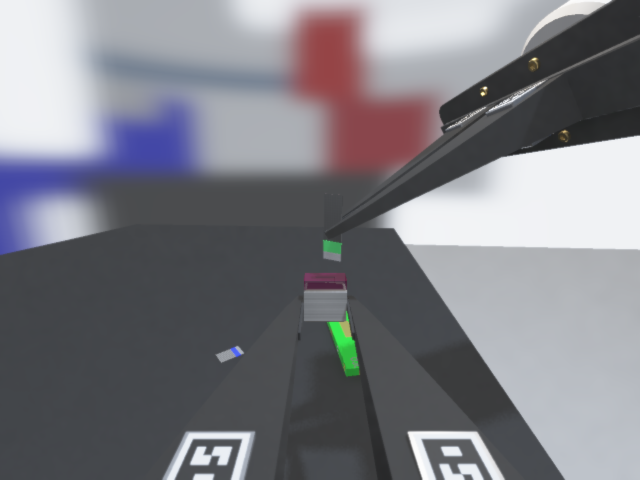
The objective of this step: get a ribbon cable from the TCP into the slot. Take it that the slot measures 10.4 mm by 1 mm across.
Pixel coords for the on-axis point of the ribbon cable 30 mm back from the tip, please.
(333, 202)
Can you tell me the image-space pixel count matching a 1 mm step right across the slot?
1.8
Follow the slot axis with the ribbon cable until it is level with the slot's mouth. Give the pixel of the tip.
(331, 278)
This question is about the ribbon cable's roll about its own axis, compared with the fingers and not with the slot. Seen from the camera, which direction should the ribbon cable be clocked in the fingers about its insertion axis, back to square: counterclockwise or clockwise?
counterclockwise
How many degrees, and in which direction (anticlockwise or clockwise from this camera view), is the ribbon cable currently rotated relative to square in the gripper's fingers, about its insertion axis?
31.9°, clockwise
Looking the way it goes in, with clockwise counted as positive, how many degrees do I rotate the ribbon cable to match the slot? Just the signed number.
-28.8
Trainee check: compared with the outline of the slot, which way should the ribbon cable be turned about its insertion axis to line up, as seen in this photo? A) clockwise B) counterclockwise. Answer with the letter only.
B
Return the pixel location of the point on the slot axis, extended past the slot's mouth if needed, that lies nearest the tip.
(325, 258)
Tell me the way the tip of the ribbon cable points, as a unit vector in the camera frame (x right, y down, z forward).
[-0.01, 0.96, 0.29]
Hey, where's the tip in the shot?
(331, 259)
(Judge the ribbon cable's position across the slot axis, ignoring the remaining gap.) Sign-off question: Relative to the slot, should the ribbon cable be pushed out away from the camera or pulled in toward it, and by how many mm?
Out away from the camera, 3.2 mm
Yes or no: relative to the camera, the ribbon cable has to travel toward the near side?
No
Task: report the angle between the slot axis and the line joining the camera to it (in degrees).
71.9°
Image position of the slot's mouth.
(325, 276)
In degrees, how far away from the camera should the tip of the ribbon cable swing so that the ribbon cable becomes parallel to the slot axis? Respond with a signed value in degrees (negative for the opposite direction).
-6.1
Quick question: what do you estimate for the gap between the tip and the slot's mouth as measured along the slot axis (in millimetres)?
10.5 mm
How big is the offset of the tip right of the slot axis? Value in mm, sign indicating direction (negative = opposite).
3.5
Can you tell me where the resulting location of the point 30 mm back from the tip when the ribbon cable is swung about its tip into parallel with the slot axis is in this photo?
(332, 202)
